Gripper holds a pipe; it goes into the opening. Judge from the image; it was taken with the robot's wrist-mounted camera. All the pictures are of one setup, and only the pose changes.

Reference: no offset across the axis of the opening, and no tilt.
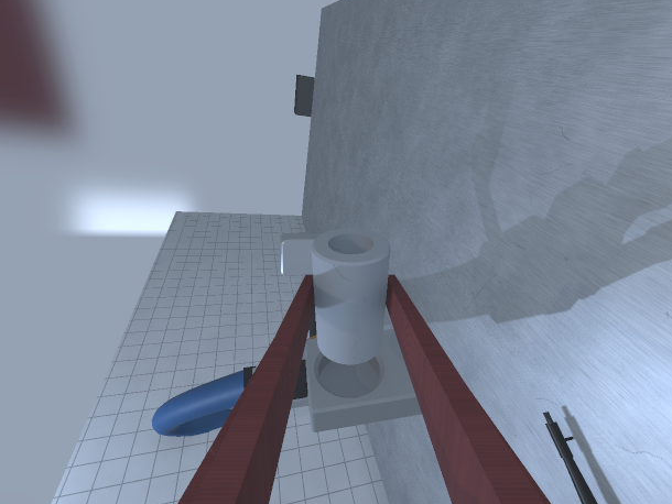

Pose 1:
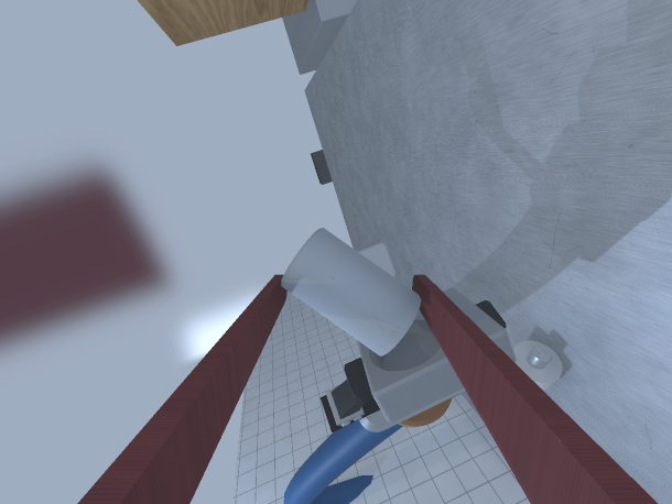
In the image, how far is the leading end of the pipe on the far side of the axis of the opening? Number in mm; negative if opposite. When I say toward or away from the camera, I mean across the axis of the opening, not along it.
-2
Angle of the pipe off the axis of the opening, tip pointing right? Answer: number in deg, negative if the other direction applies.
29
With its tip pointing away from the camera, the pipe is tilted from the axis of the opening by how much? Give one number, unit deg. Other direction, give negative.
-17
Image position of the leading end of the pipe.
(398, 324)
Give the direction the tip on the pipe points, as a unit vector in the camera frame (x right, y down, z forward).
[0.82, 0.58, -0.01]

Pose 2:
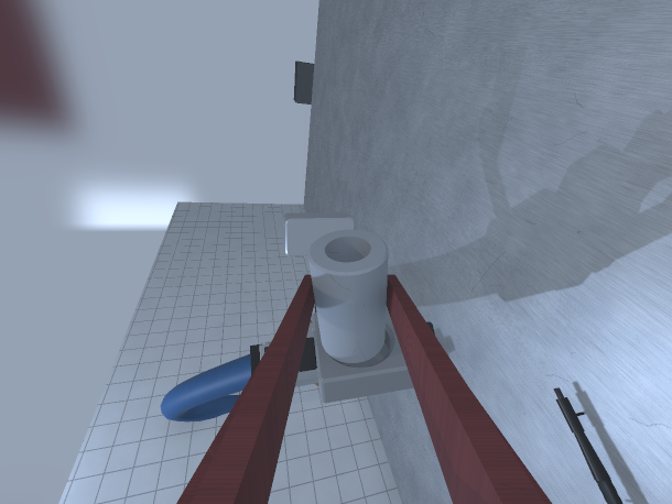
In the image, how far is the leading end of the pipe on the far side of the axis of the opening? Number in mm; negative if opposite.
-2
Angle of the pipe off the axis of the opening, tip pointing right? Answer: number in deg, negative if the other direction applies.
2
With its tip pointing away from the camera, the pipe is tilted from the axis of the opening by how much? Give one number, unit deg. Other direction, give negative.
4
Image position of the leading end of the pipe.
(352, 335)
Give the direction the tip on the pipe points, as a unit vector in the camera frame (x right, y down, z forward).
[0.06, 0.81, 0.59]

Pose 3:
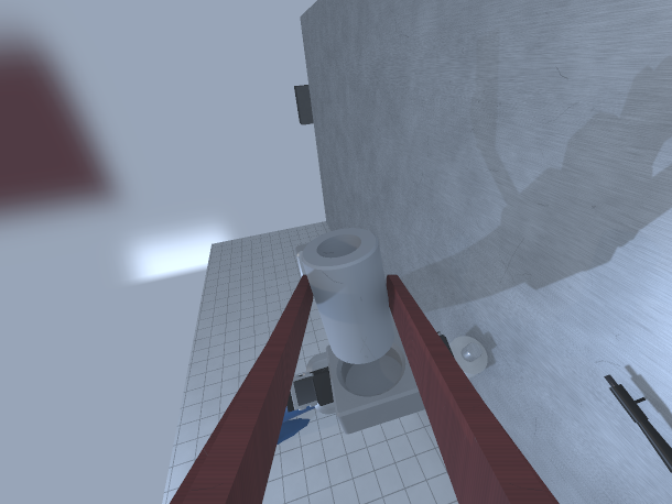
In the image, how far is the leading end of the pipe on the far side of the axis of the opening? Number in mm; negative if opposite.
0
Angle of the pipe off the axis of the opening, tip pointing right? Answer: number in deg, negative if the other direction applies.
-2
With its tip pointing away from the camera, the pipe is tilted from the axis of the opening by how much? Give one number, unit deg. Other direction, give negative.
1
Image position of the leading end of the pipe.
(361, 337)
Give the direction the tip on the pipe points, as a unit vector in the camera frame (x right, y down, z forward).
[0.21, 0.84, 0.51]

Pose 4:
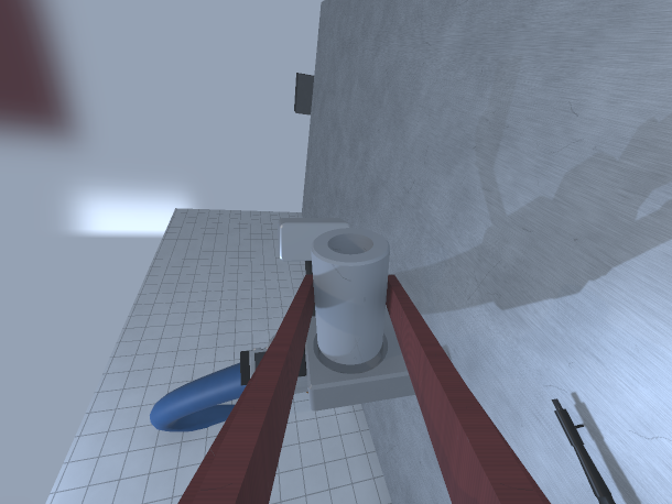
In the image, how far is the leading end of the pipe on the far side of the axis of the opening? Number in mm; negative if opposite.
0
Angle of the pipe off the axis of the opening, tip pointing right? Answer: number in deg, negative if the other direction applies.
0
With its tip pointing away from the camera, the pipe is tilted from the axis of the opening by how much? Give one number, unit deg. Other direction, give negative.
0
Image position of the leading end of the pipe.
(349, 338)
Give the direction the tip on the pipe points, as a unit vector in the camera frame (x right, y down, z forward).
[0.01, 0.86, 0.50]

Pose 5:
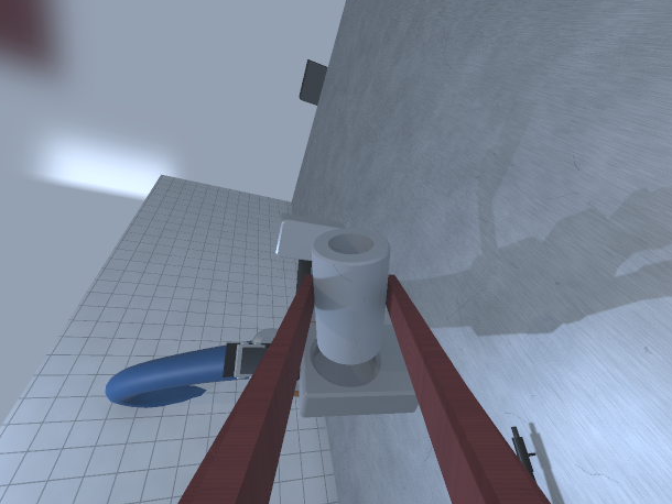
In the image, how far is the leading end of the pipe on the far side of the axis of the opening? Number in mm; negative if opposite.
0
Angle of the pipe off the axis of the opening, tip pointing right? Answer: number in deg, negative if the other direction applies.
10
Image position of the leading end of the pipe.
(349, 338)
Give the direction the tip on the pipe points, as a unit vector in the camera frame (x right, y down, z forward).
[0.00, 0.86, 0.50]
